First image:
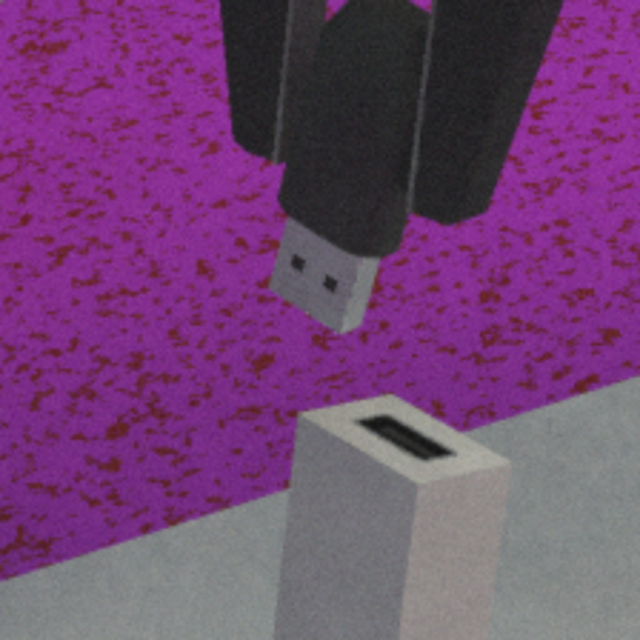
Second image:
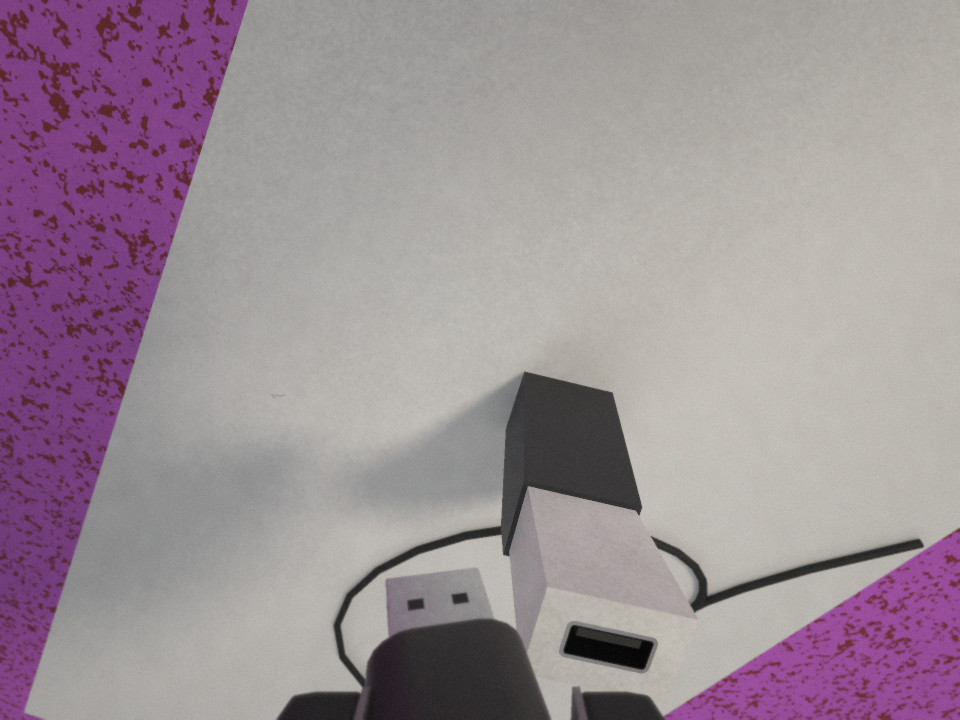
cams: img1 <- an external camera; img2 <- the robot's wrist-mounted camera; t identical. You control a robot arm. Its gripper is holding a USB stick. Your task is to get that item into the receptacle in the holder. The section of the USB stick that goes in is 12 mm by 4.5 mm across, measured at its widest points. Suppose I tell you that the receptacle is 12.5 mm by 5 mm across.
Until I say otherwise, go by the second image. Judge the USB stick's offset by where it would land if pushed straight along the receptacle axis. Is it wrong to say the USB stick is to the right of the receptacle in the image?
Yes
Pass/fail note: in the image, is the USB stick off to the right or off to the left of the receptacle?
Off to the left
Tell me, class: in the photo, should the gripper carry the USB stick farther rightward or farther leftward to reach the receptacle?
It should carry it farther rightward.
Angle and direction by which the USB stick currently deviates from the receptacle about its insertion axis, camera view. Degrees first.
14° counterclockwise
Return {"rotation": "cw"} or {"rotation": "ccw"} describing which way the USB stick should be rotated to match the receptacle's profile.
{"rotation": "cw"}
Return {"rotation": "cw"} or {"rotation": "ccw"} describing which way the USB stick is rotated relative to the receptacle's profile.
{"rotation": "ccw"}
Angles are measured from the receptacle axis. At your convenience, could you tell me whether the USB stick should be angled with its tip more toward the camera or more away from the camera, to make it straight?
Away
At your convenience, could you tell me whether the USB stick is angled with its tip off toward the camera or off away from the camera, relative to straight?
Toward
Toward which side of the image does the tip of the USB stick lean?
Left
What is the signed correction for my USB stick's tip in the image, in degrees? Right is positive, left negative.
11°
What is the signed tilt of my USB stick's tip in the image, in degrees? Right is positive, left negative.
-11°
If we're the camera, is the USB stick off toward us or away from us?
toward us
